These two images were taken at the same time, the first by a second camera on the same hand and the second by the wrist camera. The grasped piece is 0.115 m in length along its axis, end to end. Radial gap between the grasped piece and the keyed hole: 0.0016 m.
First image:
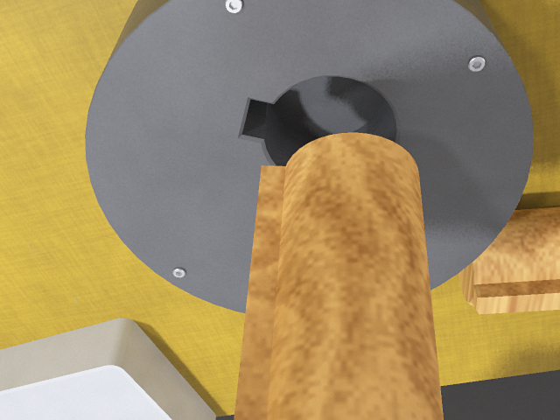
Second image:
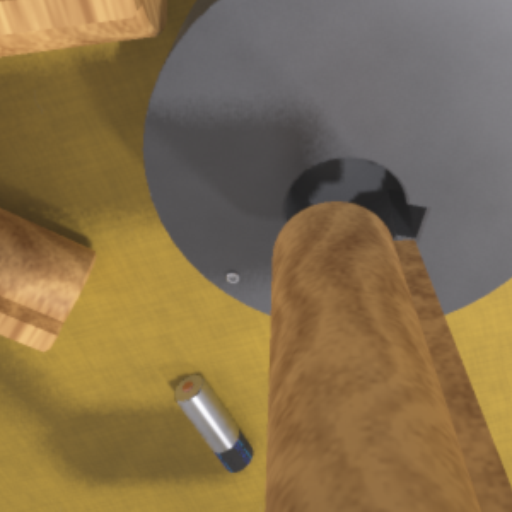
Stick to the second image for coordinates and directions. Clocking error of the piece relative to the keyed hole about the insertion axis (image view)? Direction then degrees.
CCW 14 deg

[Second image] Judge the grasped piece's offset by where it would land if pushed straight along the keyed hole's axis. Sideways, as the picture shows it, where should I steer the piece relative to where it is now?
Further right

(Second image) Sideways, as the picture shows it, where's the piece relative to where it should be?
Too far left

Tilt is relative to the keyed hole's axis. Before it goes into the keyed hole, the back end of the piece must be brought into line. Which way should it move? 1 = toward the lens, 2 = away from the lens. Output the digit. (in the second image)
2

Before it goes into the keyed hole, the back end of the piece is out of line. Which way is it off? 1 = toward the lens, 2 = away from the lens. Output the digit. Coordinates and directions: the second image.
1

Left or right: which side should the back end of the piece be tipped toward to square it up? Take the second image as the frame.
Left

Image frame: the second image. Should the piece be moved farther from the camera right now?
No

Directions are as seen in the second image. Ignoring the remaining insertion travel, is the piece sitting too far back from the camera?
Yes.

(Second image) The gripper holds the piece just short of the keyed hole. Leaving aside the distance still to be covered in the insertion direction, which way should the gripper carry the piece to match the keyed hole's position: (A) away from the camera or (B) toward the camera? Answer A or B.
B
